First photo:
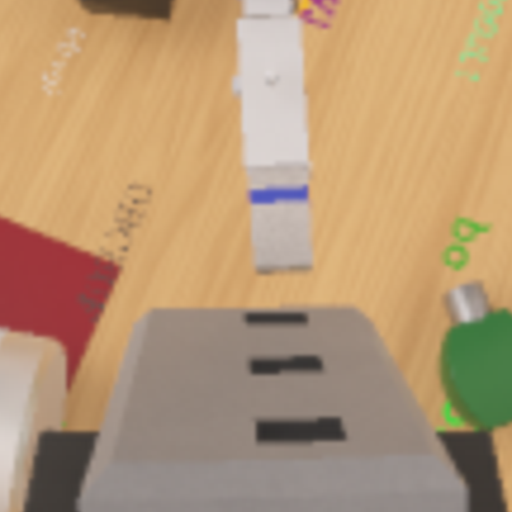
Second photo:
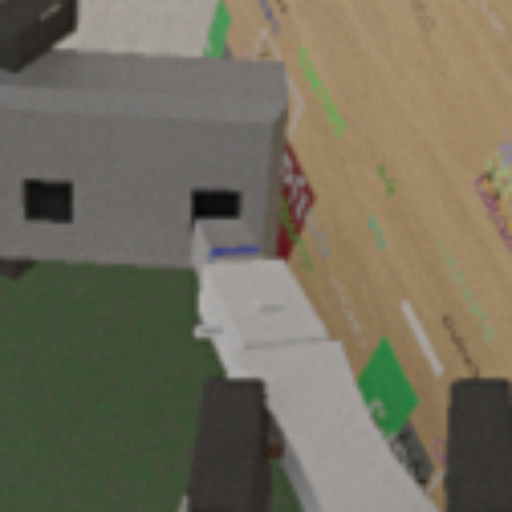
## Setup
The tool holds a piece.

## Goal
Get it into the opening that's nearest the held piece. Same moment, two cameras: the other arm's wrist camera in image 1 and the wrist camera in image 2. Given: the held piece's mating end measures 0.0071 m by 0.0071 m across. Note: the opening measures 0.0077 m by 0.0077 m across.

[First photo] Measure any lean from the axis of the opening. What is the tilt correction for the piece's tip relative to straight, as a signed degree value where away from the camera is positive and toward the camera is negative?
+15.5°
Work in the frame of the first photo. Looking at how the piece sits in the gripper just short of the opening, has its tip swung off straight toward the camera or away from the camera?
Its tip has swung 15.5° toward the camera.
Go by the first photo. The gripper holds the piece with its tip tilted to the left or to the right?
The tip is tilted to the right.
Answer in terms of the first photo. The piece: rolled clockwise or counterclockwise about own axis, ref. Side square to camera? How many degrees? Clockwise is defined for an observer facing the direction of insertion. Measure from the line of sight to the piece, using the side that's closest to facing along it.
Hard to tell from this view: probably between 16.0° clockwise and 22.0° counterclockwise. A closer look or another angle would help.
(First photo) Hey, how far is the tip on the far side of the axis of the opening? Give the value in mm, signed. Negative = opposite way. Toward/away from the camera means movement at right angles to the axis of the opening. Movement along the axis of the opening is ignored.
0.1
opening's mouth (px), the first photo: (276, 318)
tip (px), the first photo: (284, 270)
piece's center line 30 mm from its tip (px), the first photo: (270, 36)
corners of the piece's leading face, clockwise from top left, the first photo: (253, 268), (312, 265), (313, 271), (256, 274)
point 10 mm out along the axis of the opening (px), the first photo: (275, 238)
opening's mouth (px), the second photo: (215, 210)
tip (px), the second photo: (215, 238)
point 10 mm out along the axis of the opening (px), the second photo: (216, 247)
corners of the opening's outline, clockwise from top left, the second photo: (191, 188), (242, 190), (239, 232), (189, 230)
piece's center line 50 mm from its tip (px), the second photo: (338, 461)
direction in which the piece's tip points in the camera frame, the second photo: [-0.40, -0.35, 0.85]
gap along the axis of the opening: 6.1 mm
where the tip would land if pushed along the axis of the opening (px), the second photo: (215, 216)
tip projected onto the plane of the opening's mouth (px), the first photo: (284, 318)
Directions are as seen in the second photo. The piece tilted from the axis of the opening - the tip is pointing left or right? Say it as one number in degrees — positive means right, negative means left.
-15.6
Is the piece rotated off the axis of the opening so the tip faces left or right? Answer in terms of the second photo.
left
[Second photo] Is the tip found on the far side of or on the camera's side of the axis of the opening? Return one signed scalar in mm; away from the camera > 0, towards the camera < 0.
1.1
